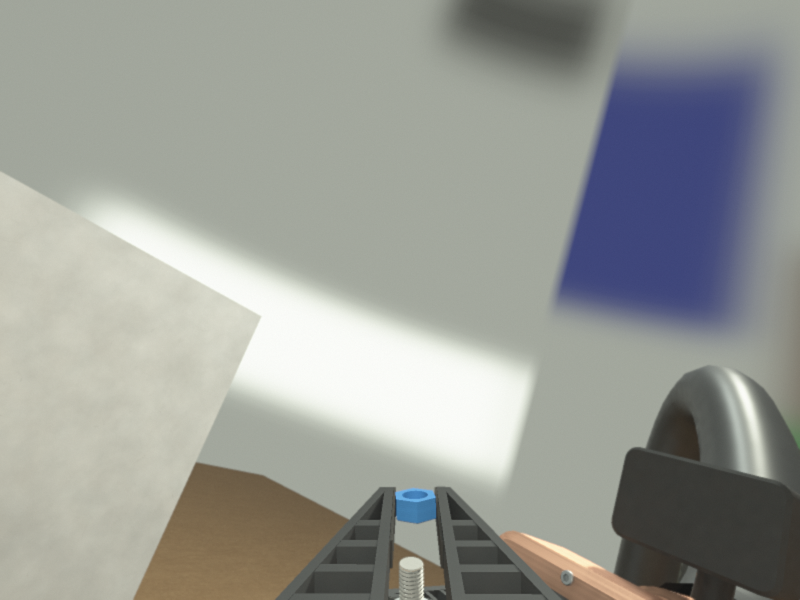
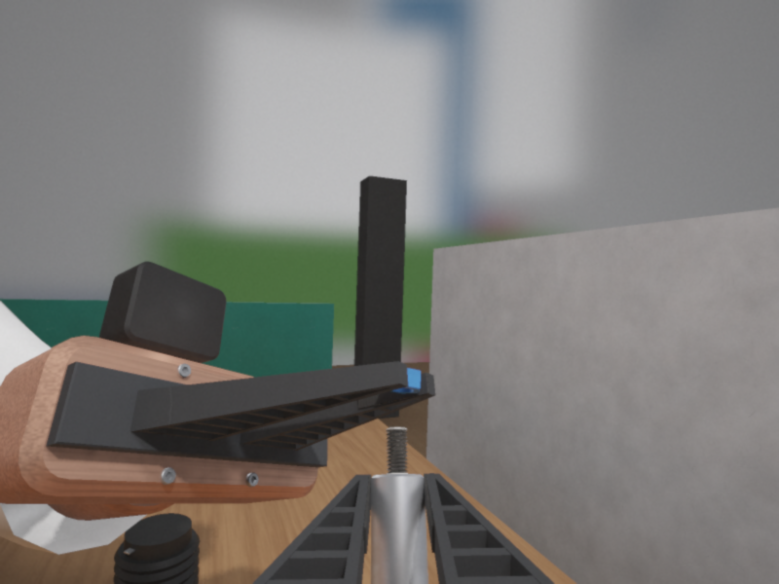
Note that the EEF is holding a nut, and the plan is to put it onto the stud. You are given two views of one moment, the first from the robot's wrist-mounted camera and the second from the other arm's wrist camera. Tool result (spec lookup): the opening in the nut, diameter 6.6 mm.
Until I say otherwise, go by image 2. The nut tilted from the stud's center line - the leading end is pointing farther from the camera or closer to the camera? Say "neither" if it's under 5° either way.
neither

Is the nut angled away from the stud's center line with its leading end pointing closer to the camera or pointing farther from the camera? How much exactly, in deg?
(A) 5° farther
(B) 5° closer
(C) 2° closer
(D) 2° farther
D

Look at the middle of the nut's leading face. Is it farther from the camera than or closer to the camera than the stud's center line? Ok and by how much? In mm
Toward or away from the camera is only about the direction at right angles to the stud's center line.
Closer, 2.7 mm

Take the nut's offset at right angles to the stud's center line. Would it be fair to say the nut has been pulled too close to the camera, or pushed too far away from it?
pulled

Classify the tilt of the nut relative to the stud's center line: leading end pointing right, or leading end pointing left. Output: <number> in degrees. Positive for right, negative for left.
-5
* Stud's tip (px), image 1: [411, 563]
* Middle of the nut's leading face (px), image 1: [415, 516]
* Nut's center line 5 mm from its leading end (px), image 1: [415, 495]
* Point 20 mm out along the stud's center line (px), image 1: [410, 480]
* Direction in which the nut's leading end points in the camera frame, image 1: [0.03, 0.99, -0.10]
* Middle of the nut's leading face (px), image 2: [402, 390]
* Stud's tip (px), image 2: [396, 429]
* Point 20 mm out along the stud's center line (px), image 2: [395, 358]
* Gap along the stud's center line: 10.0 mm
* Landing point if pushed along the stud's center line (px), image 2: [403, 427]
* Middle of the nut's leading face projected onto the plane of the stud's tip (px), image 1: [415, 556]

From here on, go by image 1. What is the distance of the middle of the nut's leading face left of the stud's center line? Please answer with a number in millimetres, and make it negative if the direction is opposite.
-1.2

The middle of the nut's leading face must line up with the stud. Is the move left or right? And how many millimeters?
Left, 1.2 mm
